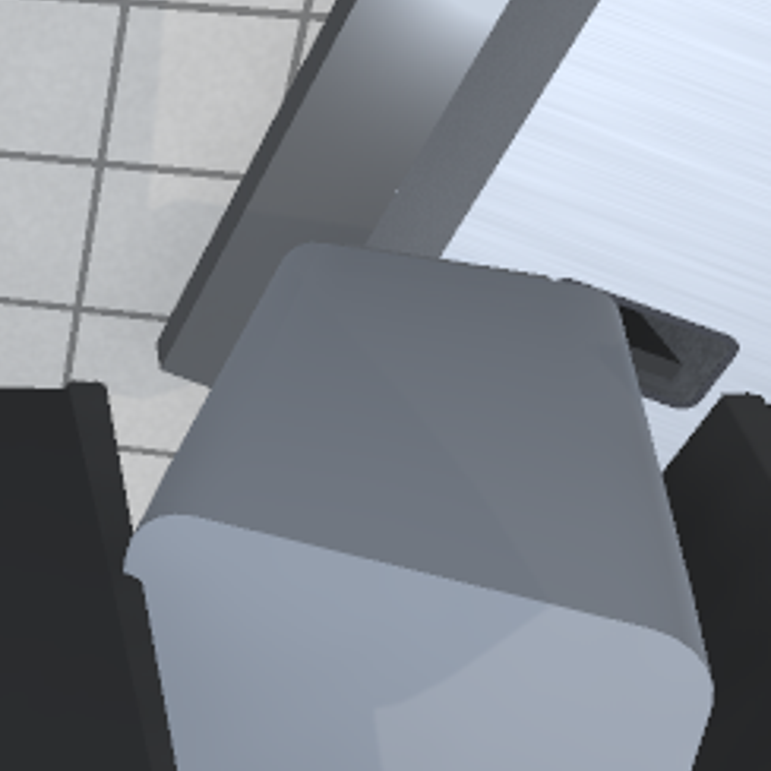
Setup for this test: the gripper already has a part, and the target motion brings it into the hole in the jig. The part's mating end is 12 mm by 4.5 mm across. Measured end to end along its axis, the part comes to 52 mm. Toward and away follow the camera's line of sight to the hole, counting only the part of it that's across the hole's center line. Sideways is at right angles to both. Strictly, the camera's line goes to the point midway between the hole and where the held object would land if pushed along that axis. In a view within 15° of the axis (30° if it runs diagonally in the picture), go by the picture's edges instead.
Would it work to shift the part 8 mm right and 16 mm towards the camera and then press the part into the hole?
Not yet. That move goes the wrong way. Swing the part's rear end 7 degrees right and 17 degrees away from the camera, pivoting on its tip. Roll it 17 degrees clockwise, as seen from its rear end. Shift the part 8 mm right and 16 mm away from the camera. Then guide it straight in.
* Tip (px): (438,291)
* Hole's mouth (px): (624,344)
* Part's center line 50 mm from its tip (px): (380,680)
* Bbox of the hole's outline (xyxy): [518, 282, 733, 404]

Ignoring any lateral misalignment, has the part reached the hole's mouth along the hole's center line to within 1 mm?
No
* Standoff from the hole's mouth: 10 mm
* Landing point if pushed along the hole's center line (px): (403,230)
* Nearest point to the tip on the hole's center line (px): (680,416)
